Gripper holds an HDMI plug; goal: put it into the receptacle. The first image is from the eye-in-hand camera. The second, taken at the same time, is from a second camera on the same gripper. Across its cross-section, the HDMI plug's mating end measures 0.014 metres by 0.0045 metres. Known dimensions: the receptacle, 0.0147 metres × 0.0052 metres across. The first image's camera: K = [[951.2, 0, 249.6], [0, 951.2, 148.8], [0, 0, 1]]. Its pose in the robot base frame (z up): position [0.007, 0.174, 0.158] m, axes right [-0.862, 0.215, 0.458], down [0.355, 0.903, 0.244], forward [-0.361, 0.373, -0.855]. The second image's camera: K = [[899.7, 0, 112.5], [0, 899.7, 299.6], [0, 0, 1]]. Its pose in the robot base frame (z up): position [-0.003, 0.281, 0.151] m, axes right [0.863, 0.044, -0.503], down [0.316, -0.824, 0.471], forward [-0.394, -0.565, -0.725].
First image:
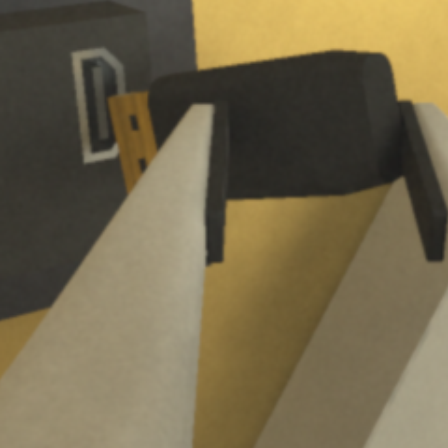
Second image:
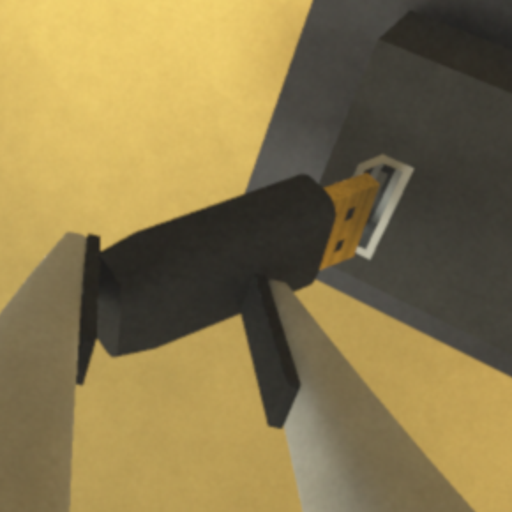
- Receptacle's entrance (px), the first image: (102, 104)
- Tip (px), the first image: (127, 143)
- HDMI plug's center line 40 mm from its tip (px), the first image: (373, 119)
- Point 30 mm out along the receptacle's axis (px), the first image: (181, 153)
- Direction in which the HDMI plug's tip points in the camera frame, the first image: [-0.81, 0.07, 0.59]
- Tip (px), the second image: (357, 211)
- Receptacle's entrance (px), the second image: (368, 204)
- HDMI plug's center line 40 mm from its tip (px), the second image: (115, 303)
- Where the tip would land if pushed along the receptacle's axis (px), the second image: (377, 185)
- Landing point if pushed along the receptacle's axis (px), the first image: (104, 127)
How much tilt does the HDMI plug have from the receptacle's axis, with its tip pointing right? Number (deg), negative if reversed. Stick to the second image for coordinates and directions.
+31
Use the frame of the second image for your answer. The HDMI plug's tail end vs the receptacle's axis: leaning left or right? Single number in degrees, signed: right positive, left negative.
-31
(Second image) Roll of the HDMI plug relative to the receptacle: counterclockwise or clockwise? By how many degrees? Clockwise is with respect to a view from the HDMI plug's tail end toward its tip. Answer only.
0°
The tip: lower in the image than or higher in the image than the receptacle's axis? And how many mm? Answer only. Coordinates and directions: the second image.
Higher, 3.5 mm
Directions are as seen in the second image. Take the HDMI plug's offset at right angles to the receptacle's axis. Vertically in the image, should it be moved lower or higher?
Lower
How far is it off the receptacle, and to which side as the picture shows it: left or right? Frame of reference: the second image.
0.9 mm to the right
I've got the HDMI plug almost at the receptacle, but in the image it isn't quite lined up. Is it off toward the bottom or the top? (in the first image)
bottom
